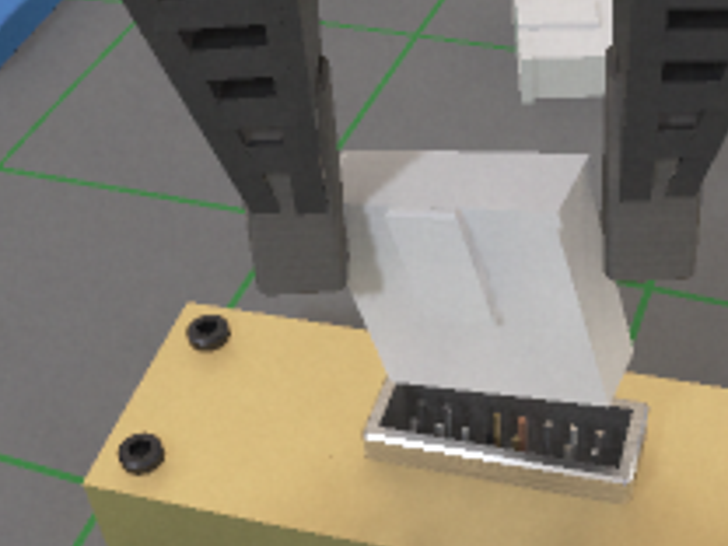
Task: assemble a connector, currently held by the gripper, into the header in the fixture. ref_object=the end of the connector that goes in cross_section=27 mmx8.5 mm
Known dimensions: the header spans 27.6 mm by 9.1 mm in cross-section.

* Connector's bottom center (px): [510, 368]
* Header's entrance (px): [506, 417]
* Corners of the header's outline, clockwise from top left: [401, 370], [633, 409], [619, 468], [378, 426]
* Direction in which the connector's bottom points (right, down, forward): [0.27, 0.69, 0.67]
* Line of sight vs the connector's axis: 48 deg
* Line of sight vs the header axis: 42 deg
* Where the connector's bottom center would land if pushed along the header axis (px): [510, 396]
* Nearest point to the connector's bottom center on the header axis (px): [505, 390]
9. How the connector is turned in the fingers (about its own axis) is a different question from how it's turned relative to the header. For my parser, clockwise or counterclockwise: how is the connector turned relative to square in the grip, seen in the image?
clockwise
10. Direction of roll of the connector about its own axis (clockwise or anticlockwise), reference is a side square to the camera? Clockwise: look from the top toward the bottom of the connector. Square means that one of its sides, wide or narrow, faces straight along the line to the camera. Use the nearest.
Clockwise
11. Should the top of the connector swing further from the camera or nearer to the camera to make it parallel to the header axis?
Nearer
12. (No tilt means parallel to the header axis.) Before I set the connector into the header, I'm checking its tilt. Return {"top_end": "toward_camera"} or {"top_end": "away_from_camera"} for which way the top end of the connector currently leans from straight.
{"top_end": "away_from_camera"}
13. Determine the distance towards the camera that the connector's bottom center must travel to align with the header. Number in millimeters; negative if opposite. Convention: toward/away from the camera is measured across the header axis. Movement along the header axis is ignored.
+3.3
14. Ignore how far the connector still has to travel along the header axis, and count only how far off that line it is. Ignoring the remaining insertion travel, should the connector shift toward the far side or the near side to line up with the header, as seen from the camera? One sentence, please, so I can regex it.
It should shift toward the near side.
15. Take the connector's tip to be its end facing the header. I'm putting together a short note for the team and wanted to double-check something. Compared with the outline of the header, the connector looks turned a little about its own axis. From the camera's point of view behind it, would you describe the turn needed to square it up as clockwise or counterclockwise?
Counterclockwise
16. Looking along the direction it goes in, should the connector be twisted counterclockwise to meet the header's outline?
Yes.
